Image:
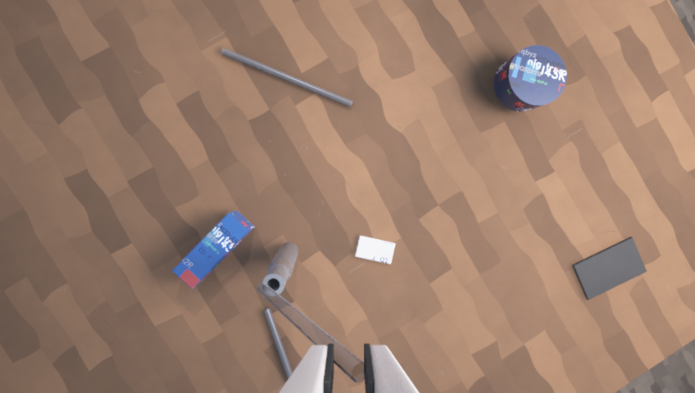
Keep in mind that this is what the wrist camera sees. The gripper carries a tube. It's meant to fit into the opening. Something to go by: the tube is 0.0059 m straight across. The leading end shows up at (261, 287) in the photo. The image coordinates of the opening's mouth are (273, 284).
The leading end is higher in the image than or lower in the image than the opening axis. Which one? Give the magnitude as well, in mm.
1.2 mm lower
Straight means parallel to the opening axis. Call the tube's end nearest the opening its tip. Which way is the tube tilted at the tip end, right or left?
Left
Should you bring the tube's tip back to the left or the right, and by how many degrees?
The right, 22°
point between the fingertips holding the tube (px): (348, 357)
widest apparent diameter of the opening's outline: 13 px
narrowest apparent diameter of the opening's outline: 13 px
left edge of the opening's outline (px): (266, 284)
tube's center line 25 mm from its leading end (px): (274, 298)
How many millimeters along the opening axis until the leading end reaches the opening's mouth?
Can't tell exactly from nearly end-on: about 0 to 6 mm. A look from the side would help.
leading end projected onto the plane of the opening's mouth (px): (262, 287)
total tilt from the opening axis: 22°
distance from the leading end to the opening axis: 6.3 mm
